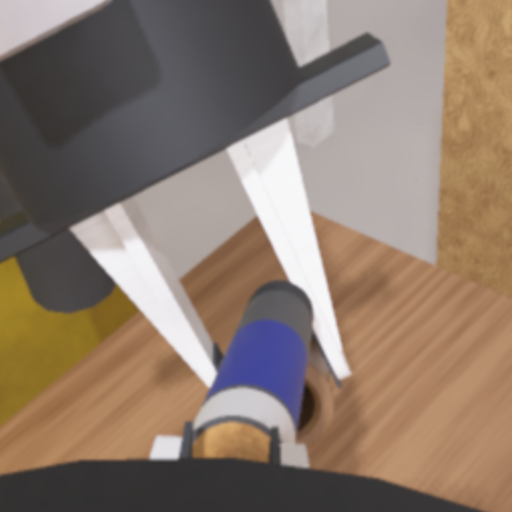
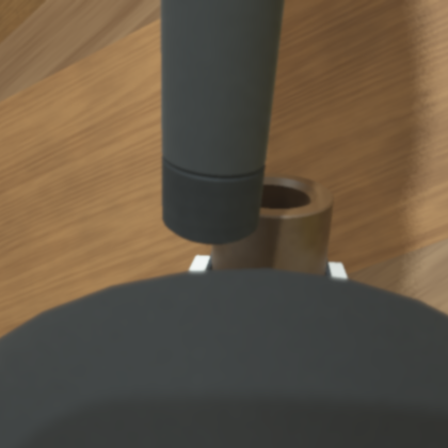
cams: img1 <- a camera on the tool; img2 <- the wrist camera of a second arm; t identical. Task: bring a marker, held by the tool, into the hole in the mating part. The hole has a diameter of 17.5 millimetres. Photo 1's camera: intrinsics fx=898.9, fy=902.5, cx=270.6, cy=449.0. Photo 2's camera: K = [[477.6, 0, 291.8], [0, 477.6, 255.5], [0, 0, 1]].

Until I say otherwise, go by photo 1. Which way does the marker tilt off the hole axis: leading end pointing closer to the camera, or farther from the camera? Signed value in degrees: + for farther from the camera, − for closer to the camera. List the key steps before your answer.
If it were straight, the marker would be seen about 17° from end-on
It's seen about 15° from end-on
Its rear end leans 17 - 15 = 2° closer to the camera, so its leading end points farther from the camera
Answer: 2

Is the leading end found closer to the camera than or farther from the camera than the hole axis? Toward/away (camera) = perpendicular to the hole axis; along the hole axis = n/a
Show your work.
Photo 1: leading end at (280, 312), hole at (282, 407)
Photo 2: leading end at (211, 222), hole at (273, 191)
Let g be the gap along the axis, d the offset away from photo 1's camera, and s the offset to the right in photo 1
s ≈ 1.4 mm
In photo 1 it looks -23.5 mm out along the axis: 0.38 g + 0.92 d - 0.01 s = -23.5
In photo 2 it looks -6.1 mm out along the axis: 0.94 g + 0.33 d + 0.13 s = -6.1
Solving: g = 2.7 mm, d = -26.6 mm
Answer: closer

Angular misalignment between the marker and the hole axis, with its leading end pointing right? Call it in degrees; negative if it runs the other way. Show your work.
Leading end at (280, 312)
50 mm back along its center line: (262, 375)
If it were straight, that would be at (287, 385)
The difference has a component of 23.6 px left
At about 5.03 px/mm, that's 23.6 / 5.03 = 4.7 mm
Its rear end leans asin(4.7 / 50) = 5° that way, so its leading end points right
Answer: 5
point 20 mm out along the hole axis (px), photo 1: (284, 439)
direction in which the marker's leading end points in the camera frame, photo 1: [0.08, -0.38, 0.92]
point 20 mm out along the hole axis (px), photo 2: (277, 100)
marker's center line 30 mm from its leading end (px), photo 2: (221, 42)
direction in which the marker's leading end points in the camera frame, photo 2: [-0.14, 0.83, 0.53]
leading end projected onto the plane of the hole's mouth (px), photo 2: (211, 235)
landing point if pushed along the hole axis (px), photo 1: (280, 310)

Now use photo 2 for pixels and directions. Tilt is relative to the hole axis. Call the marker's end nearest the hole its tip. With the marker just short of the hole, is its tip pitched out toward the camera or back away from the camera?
Back away from the camera

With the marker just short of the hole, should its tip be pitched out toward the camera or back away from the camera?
Out toward the camera
